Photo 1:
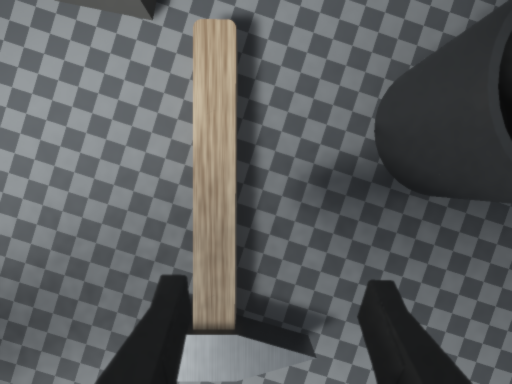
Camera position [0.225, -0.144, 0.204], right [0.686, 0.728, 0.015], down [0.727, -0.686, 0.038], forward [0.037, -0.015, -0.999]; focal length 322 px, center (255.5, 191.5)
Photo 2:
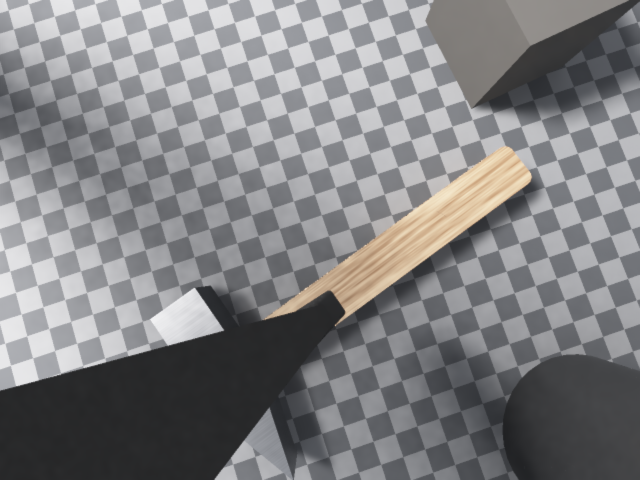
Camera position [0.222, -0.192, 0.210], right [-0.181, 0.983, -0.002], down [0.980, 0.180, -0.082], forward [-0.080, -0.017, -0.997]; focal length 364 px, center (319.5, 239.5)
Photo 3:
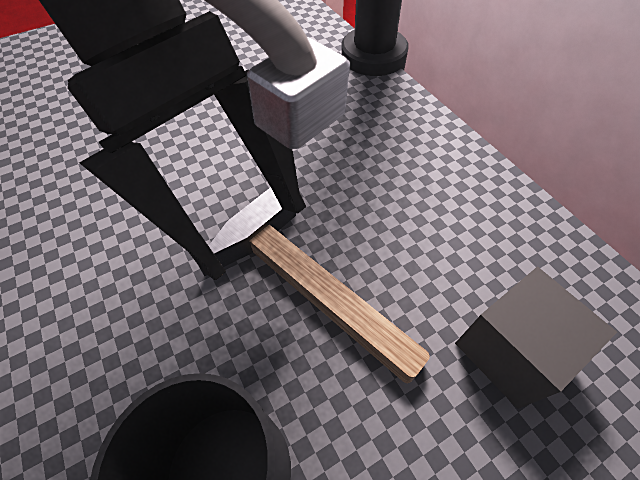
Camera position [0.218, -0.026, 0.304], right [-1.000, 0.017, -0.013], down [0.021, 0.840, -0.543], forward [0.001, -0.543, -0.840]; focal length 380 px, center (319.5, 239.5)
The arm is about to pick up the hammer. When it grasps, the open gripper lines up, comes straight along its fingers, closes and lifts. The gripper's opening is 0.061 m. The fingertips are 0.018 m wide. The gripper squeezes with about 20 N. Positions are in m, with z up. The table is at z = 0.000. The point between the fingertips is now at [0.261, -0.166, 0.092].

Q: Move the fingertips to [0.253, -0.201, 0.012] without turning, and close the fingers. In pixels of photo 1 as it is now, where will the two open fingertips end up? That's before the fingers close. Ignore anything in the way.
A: [163, 276] and [264, 279]

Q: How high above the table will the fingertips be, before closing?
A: 0.012 m

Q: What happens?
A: It's held firmly, and lifts cleanly.
